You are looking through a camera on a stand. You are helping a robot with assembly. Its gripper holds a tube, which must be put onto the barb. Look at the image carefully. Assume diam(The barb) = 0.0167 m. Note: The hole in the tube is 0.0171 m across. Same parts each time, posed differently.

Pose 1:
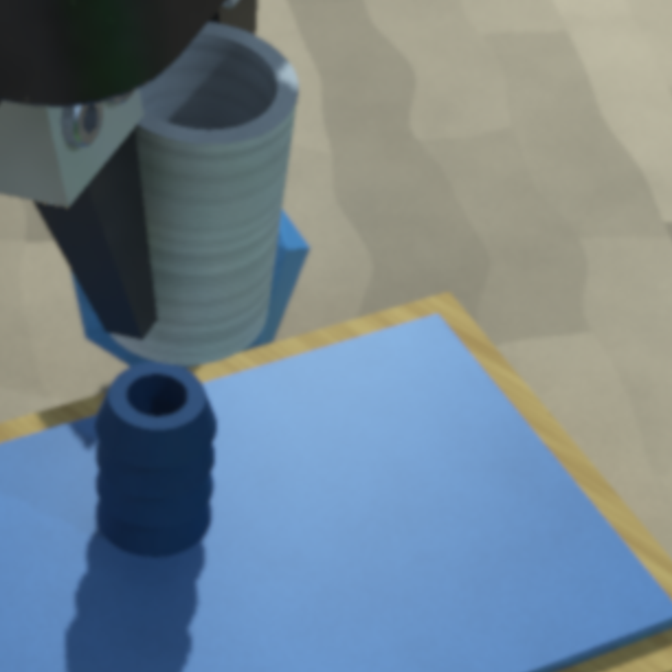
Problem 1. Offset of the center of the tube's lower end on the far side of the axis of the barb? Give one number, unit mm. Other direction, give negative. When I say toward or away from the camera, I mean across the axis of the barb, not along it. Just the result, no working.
-1.1

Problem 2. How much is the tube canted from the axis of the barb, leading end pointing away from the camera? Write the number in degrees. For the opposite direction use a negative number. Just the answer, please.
3
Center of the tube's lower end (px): (181, 304)
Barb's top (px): (157, 395)
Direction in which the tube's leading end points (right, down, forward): [-0.09, 0.64, 0.77]

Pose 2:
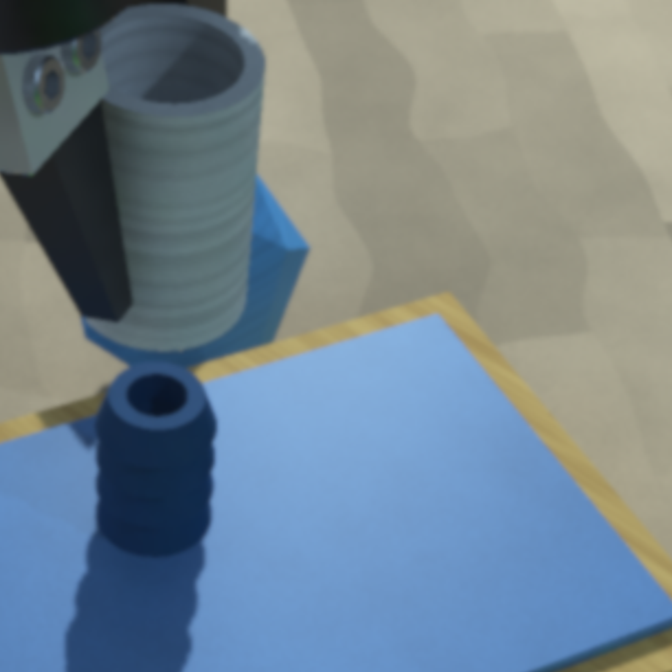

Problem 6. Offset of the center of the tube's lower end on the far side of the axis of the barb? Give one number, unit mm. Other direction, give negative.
-0.2

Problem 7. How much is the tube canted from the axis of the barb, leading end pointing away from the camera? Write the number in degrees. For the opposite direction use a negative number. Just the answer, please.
1
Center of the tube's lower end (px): (159, 293)
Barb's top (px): (157, 395)
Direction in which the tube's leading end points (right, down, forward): [-0.06, 0.67, 0.74]
